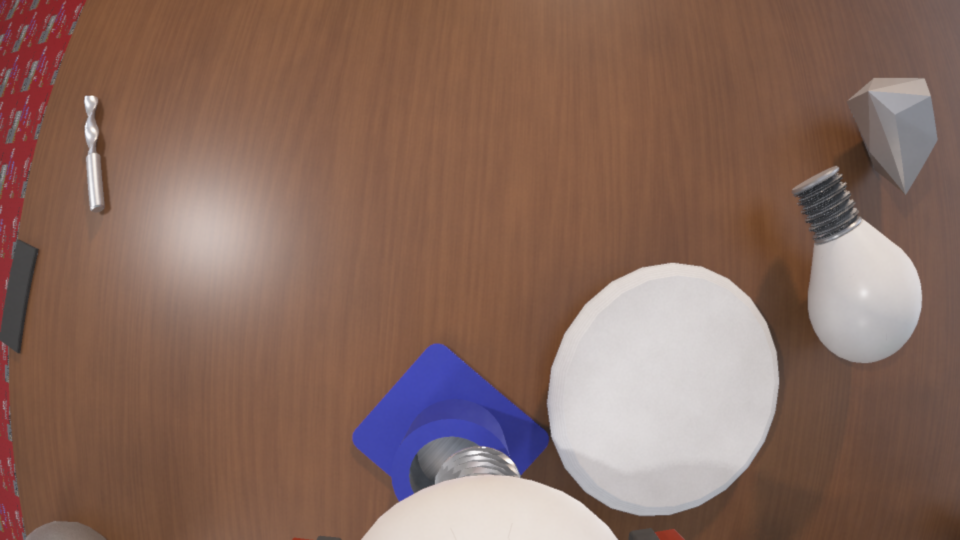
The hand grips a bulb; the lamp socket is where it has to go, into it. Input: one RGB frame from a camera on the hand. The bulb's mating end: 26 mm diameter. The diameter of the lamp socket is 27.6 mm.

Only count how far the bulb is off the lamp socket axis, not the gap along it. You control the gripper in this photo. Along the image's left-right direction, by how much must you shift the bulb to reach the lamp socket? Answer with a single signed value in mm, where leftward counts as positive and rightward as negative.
+8.0 mm
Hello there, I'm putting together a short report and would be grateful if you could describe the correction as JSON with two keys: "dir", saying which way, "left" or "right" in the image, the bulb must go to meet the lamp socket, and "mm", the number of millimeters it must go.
{"dir": "left", "mm": 8.0}
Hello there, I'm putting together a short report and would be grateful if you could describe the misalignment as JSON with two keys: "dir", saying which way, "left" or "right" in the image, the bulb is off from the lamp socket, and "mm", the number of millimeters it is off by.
{"dir": "right", "mm": 8.0}
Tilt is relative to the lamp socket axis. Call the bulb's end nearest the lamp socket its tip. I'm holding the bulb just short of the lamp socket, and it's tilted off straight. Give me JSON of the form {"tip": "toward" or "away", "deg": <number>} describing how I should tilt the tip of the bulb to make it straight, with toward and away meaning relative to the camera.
{"tip": "away", "deg": 7.2}
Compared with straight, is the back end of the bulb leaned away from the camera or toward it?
Away from the camera
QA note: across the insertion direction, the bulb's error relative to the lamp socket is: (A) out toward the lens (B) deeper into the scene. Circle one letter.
A
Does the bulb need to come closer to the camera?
No.
